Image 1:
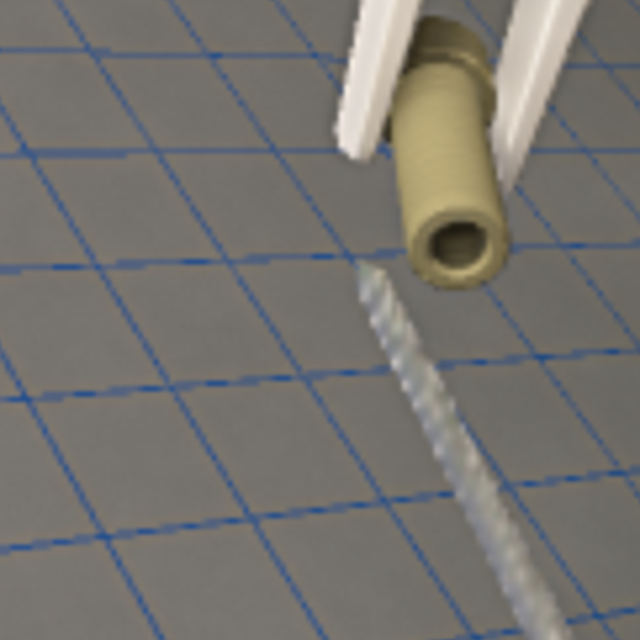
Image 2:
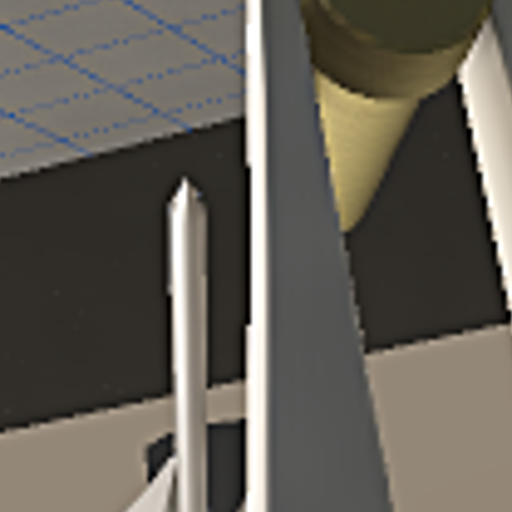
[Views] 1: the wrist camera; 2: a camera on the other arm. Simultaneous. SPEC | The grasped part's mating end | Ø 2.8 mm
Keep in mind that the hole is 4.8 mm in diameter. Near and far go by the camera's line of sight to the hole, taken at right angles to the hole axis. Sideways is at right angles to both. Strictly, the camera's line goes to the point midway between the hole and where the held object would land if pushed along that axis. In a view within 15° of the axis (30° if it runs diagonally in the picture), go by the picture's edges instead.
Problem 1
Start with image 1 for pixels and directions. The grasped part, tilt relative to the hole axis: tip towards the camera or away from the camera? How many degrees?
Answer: away, 3°
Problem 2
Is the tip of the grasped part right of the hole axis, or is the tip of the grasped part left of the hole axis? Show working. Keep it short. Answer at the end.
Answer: Tip at (360, 261), hole at (458, 248)
Gap along the axis ≈ 4.2 mm
Pushed straight in, it lands at (358, 235)
Its miss has a component of 98.2 px left
Scale that way ≈ 11.68 px/mm
Offset = 98.2 / 11.68 = 8.4 mm
Answer: left
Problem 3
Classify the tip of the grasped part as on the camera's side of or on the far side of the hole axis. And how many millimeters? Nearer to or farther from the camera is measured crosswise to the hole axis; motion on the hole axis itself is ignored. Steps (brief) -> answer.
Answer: Image 1: tip at (360, 261), hole at (458, 248)
Image 2: tip at (186, 181), hole at (310, 180)
Let g be the gap along the axis, d the offset away from image 1's camera, and s the offset to the right in image 1
s ≈ -8.4 mm
In image 1 it looks -0.3 mm out along the axis: 0.52 g + 0.85 d + 0.03 s = -0.3
In image 2 it looks 4.1 mm out along the axis: 0.43 g - 0.9 d + 0.01 s = 4.1
Solving: g = 4.2 mm, d = -2.6 mm
Answer: camera's side, 2.6 mm
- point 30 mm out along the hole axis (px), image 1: (493, 455)
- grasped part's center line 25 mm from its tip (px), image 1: (434, 408)
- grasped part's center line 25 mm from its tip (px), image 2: (189, 340)
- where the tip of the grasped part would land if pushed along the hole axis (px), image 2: (193, 158)
